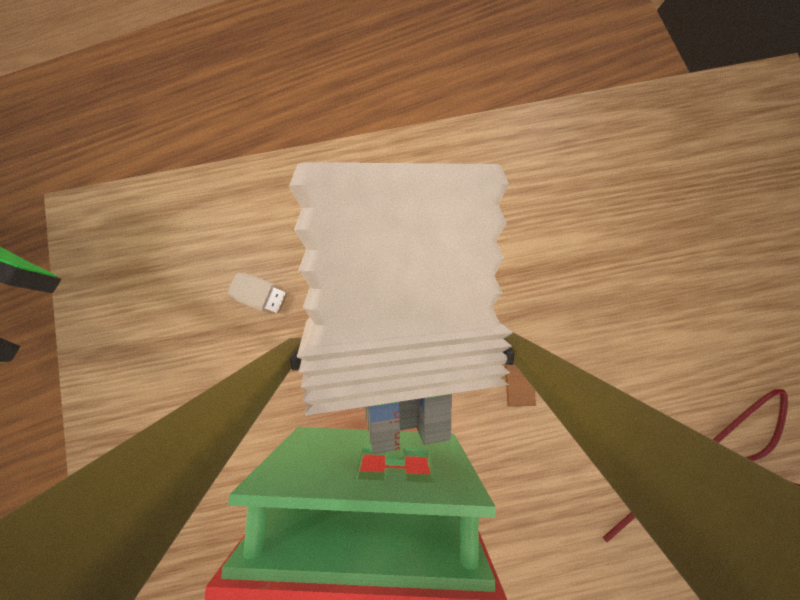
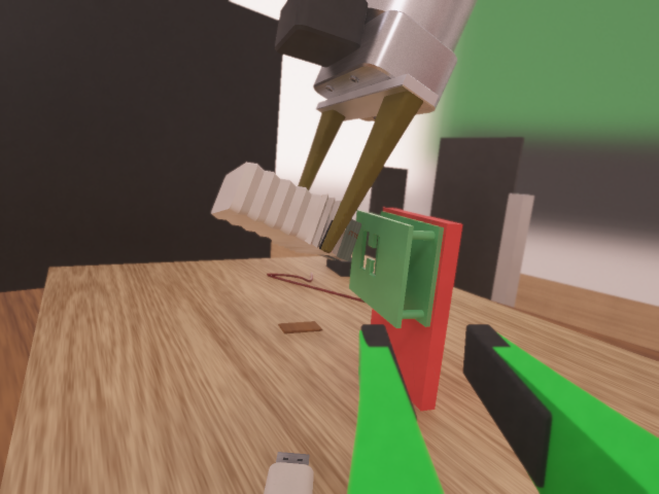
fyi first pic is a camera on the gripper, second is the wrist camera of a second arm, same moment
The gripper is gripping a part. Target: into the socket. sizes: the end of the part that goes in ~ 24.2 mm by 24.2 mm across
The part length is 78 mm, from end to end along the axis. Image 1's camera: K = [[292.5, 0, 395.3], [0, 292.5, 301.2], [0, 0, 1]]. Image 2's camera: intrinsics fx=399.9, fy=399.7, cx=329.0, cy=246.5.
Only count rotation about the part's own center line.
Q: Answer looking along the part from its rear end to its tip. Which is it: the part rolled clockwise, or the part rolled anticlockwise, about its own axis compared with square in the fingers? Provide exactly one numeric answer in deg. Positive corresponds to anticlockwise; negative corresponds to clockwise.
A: 12

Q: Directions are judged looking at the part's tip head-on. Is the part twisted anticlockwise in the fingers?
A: no

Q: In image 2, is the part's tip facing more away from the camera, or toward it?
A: away

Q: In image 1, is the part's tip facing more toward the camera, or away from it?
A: away
